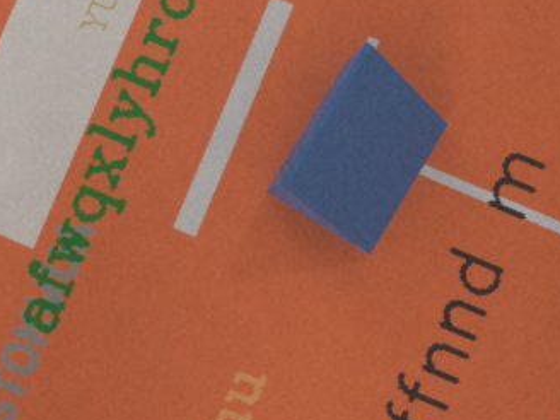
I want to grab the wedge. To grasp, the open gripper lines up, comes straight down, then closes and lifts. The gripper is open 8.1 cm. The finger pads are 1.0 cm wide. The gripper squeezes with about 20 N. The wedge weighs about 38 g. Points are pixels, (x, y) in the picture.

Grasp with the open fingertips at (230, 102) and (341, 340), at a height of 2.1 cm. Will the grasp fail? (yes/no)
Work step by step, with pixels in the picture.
Way in: clear.
The fingers overlap it by 1.7 cm from their tips.
They meet a corner or a slope.
That's too steep for friction to hold.
Answer: yes
